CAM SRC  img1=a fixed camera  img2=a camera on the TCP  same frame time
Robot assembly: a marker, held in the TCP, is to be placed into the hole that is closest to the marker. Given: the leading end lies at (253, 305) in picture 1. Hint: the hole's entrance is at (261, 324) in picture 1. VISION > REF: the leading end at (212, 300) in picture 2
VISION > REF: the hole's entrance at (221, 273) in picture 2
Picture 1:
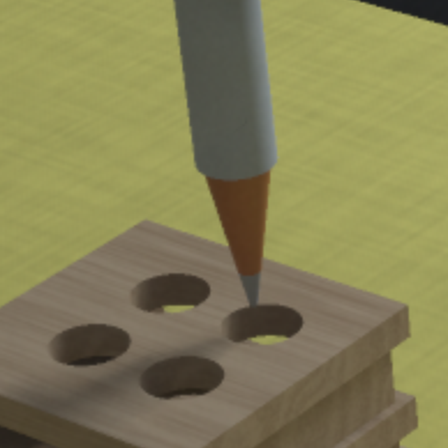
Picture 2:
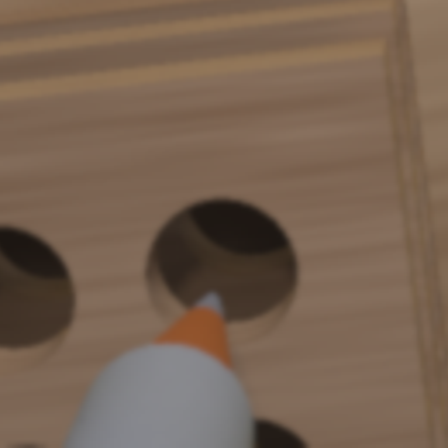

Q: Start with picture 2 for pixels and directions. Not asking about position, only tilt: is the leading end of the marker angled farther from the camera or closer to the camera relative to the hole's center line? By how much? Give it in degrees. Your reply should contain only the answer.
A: 0°
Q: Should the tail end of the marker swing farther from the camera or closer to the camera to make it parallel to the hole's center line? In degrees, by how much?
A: 0°
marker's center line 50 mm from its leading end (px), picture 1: (222, 44)
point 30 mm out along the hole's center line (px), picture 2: (175, 403)
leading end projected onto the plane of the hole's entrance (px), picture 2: (218, 284)
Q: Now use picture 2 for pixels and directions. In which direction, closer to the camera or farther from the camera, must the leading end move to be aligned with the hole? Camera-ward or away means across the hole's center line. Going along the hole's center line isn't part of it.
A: closer
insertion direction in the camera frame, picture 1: [0.03, 0.79, 0.61]
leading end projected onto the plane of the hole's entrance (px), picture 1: (256, 326)
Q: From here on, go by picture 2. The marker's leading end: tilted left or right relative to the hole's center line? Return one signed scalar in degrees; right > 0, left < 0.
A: 0
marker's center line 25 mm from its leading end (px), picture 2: (172, 412)
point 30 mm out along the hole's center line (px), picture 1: (243, 173)
